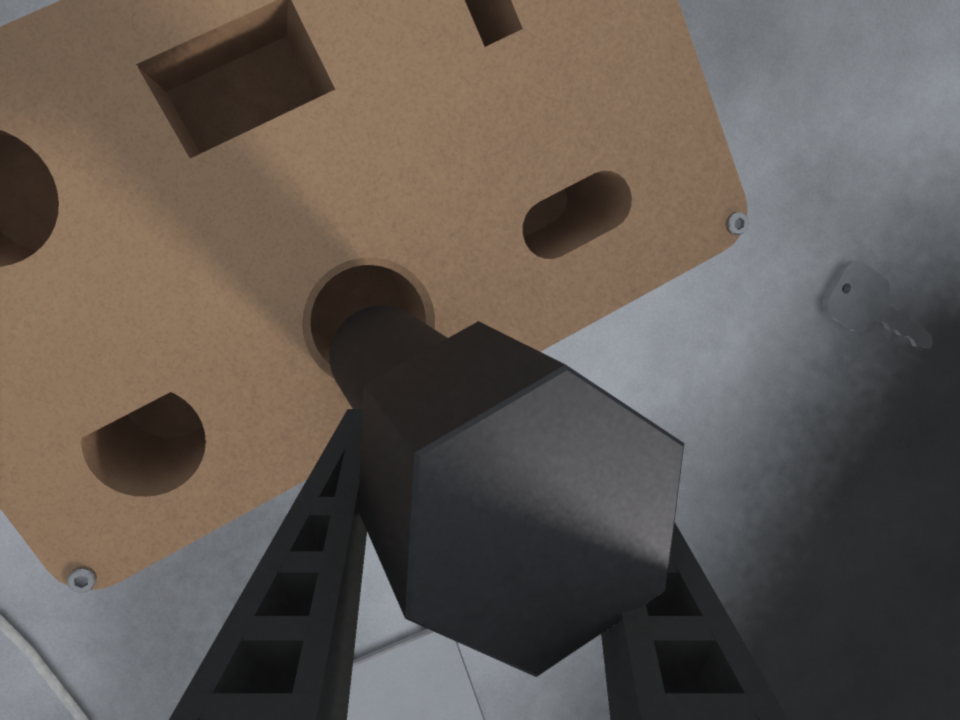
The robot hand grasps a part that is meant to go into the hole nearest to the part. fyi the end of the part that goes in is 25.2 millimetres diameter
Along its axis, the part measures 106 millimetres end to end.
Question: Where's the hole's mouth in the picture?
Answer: (370, 323)

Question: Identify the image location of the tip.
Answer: (379, 354)

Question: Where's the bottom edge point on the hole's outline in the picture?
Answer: (371, 380)

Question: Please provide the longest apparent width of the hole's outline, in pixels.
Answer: 117 px

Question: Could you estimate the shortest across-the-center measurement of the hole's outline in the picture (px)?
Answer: 114 px

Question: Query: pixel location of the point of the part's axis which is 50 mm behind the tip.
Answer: (431, 407)

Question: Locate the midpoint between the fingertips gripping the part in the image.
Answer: (478, 425)

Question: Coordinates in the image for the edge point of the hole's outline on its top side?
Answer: (368, 265)

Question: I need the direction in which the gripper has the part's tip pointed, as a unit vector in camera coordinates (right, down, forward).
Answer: [-0.32, -0.20, 0.93]

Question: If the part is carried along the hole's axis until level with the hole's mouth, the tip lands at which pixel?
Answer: (377, 351)

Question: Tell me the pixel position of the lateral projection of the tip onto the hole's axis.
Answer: (371, 326)

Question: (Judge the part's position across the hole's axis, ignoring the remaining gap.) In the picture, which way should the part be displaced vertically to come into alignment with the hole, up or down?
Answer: Up

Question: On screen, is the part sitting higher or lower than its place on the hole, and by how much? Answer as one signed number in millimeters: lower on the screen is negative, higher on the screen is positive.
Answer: -7.2 mm

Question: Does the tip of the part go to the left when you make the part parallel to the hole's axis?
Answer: No

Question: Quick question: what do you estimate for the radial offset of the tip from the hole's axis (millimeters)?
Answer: 7.4 mm
